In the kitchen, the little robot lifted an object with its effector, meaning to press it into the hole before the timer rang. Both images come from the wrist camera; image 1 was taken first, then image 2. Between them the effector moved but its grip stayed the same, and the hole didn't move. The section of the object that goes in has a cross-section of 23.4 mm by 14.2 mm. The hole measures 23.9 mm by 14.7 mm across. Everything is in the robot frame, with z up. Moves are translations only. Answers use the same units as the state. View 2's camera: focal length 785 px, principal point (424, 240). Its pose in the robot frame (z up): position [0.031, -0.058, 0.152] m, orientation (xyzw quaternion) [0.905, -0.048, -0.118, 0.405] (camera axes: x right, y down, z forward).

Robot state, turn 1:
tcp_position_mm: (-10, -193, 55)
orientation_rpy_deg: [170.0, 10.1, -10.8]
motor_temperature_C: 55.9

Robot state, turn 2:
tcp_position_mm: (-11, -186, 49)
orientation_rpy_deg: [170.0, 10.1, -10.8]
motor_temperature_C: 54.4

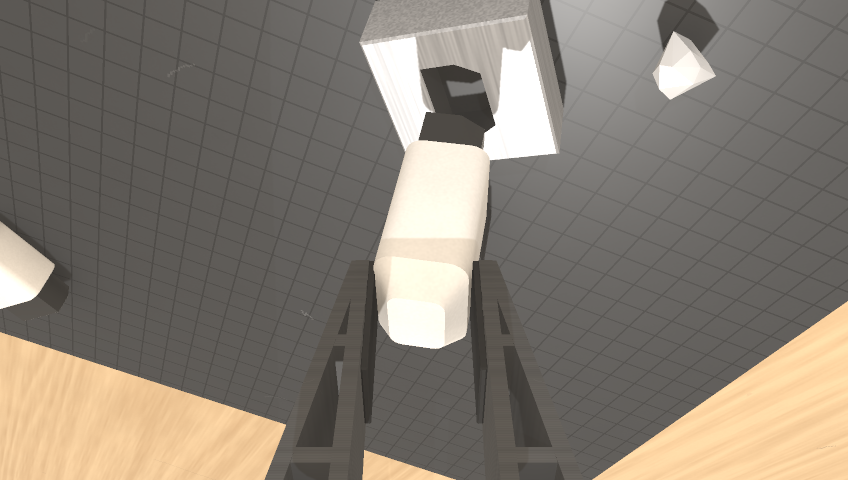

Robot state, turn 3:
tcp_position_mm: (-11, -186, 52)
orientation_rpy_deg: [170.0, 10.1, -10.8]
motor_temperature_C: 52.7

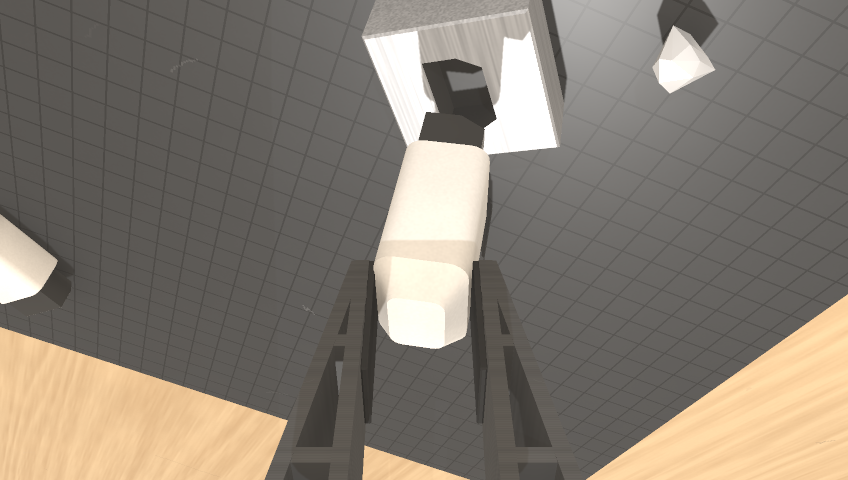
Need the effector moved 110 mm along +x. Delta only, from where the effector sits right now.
(110, 0, 0)
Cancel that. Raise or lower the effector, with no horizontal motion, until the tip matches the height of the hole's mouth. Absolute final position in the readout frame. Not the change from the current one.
(-11, -186, 36)
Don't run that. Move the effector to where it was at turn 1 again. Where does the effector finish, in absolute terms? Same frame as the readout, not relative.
(-10, -193, 55)
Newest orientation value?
[170.0, 10.1, -10.8]
